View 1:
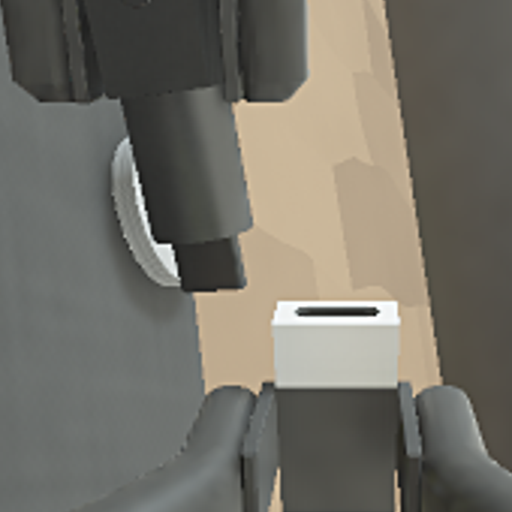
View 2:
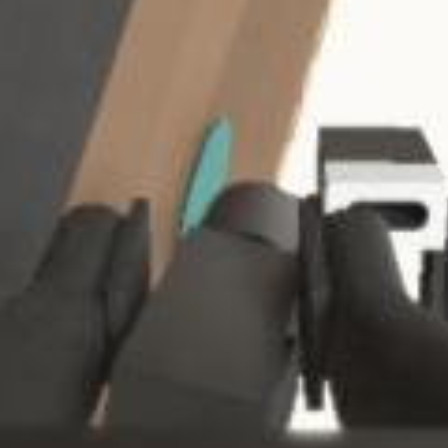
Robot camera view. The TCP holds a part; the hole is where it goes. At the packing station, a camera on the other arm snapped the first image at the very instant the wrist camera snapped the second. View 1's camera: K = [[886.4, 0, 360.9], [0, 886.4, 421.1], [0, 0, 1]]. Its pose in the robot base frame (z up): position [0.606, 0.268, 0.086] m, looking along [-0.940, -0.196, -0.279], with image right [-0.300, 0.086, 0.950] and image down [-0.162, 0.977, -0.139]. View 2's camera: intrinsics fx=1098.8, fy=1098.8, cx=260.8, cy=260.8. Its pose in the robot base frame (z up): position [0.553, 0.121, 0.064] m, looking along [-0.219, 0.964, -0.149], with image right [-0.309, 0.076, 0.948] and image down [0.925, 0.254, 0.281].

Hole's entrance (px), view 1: (336, 311)
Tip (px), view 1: (214, 289)
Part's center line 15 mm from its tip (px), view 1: (186, 148)
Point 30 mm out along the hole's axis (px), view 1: (332, 7)
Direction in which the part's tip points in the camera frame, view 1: [0.13, 0.90, 0.42]
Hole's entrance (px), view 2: (386, 215)
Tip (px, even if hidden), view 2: (265, 206)
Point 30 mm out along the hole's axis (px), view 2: (424, 336)
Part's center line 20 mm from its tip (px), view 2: (238, 277)
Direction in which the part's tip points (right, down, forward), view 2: [0.12, -0.37, 0.92]
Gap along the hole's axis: 2.0 mm
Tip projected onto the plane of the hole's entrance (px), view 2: (265, 200)
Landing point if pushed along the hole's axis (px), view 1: (215, 306)
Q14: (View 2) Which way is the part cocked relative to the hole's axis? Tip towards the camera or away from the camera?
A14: Away
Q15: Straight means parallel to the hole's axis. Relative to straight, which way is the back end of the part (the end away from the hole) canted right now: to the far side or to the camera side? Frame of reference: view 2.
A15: Camera side
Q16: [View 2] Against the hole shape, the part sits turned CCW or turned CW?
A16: CW
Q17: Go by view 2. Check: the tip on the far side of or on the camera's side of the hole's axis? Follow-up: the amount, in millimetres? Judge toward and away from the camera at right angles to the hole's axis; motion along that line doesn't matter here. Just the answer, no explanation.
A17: 4.2 mm to the camera's side
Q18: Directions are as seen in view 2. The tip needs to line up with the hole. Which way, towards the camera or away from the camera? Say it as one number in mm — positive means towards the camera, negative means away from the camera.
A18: -4.2
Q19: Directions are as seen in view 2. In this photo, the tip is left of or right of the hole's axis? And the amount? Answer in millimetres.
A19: 12.8 mm left
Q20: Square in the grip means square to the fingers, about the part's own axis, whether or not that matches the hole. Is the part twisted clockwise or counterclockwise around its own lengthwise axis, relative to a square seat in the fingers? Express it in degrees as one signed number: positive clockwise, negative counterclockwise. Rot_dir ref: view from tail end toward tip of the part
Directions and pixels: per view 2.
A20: 13
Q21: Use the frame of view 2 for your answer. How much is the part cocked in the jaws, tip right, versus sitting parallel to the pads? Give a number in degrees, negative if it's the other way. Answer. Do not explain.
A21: 7
